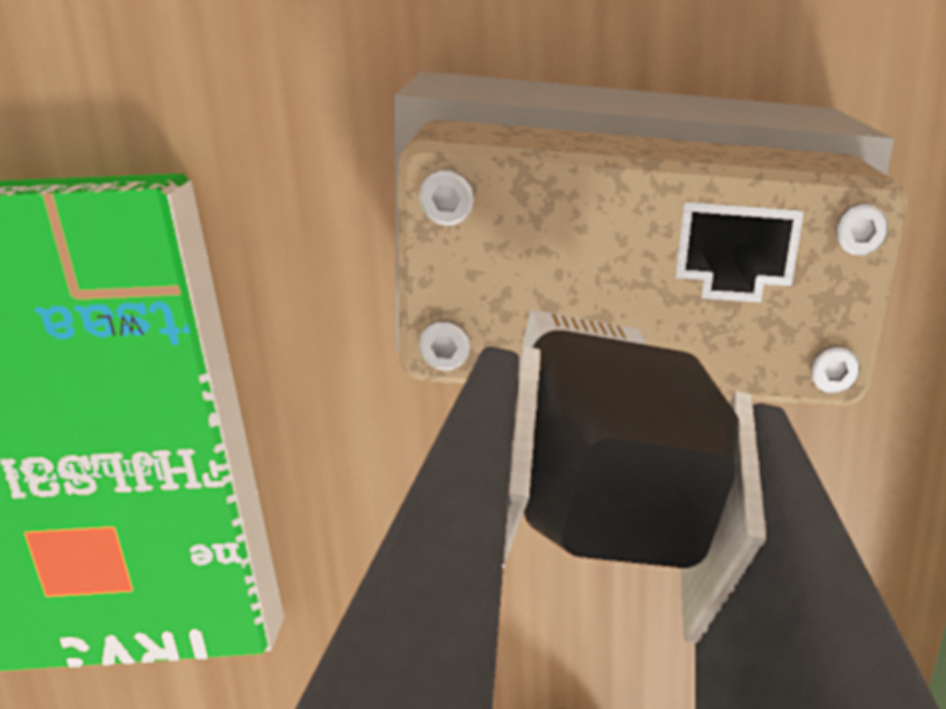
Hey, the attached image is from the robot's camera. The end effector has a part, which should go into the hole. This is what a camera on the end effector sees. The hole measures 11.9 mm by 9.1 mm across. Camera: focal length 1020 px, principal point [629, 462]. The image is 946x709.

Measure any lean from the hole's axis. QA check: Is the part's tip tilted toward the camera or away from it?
The tip is tilted 5.2° toward the camera.
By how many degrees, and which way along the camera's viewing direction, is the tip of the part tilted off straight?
5.2° toward the camera
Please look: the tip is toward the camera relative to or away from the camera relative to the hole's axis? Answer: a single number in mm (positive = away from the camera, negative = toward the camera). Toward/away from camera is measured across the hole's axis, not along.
+0.5
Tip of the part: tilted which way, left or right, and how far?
6.7° to the left
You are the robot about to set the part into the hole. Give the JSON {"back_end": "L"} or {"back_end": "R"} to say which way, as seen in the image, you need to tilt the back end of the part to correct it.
{"back_end": "L"}
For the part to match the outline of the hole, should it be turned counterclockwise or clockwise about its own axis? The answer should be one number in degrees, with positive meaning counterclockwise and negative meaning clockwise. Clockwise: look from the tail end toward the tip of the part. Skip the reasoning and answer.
+9.7
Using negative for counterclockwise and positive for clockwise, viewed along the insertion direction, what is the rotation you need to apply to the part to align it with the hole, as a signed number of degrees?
-9.7°
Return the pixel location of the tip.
[577, 347]
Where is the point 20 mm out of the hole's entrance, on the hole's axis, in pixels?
[774, 296]
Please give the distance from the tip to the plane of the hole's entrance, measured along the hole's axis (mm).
13.0
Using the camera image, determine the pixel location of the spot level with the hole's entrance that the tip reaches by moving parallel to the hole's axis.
[574, 309]
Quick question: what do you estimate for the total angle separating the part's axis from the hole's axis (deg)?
8.5
